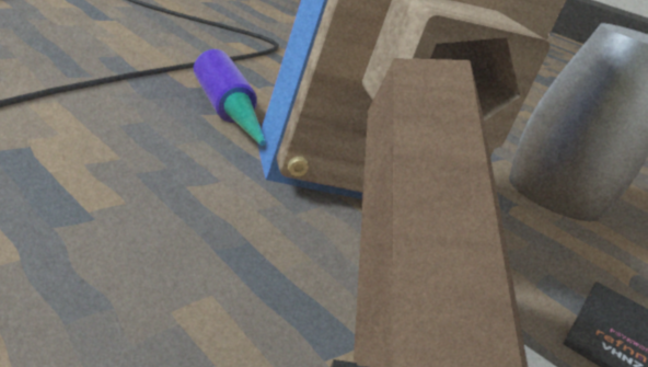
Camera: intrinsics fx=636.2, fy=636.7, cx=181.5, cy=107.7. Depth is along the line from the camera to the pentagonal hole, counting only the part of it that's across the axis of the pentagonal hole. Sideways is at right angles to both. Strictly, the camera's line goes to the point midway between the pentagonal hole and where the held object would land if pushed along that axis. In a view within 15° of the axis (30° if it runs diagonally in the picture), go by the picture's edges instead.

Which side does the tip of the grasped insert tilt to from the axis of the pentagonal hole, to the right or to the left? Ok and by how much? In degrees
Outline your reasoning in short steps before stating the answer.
Tip at x=425, y=96
50 mm back along its center line: x=435, y=238
If it were straight, that would be at x=519, y=200
The difference has a component of 88.4 px to the left
At about 5.29 px/mm, that's 88.4 / 5.29 = 16.7 mm
Its rear end leans asin(16.7 / 50) = 20° that way, so its tip points to the right
So: 20° right
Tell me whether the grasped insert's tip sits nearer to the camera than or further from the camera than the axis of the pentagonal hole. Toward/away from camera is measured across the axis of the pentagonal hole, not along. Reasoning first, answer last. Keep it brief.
Tip at x=425, y=96, pentagonal hole at x=467, y=84
Gap along the axis ≈ 10.9 mm
Pushed straight in, it lands at x=412, y=81
Its miss has a component of 38.6 px nearer to the camera
Scale that way ≈ 3.22 px/mm
Offset = 38.6 / 3.22 = 12.0 mm
So: nearer
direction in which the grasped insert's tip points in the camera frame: [0.26, -0.58, 0.77]
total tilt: 20°
